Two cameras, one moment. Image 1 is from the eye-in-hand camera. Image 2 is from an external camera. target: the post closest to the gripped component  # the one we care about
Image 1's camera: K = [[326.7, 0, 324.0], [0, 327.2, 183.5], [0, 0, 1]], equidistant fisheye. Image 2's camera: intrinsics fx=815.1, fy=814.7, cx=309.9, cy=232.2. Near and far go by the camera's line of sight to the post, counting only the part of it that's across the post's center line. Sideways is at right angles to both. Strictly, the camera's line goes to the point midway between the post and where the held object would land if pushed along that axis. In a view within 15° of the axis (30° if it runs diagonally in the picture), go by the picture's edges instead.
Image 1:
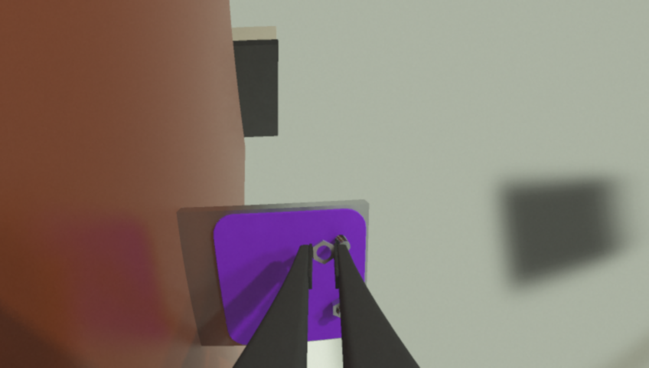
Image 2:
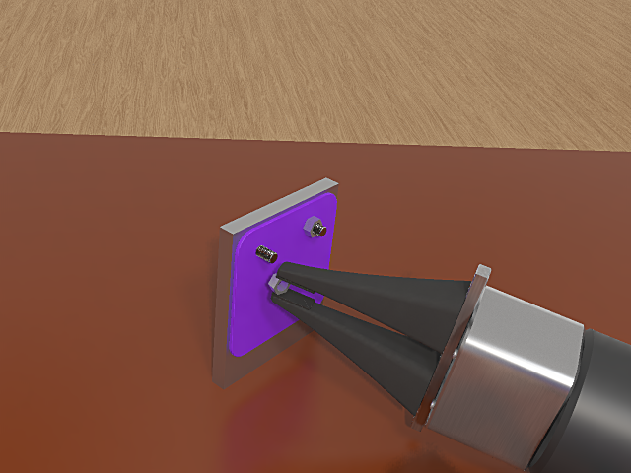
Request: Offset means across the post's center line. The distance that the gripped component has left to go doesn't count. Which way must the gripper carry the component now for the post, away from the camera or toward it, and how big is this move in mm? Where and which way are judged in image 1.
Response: Away from the camera, 5 mm.

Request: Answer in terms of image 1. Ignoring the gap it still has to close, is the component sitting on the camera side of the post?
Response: Yes

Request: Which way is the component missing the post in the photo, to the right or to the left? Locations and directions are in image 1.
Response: It's missing it to the left.

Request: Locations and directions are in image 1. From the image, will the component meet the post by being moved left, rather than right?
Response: No

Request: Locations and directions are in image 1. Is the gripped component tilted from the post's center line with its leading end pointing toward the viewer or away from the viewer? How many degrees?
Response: 12° away

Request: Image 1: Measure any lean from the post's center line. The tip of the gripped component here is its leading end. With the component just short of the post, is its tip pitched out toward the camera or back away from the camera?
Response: Back away from the camera
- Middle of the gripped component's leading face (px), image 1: [322, 250]
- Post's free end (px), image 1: [344, 246]
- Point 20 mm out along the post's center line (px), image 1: [354, 264]
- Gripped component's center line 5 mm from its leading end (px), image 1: [323, 252]
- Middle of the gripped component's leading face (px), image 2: [276, 280]
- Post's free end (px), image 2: [274, 258]
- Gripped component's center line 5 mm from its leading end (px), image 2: [282, 285]
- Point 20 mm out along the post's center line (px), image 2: [304, 275]
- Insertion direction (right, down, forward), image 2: [-0.77, -0.39, 0.51]
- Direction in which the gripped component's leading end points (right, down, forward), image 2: [-0.60, -0.46, 0.65]
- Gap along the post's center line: 3 mm
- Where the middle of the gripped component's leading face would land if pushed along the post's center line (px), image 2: [272, 277]
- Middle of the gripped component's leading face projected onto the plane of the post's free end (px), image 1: [321, 248]
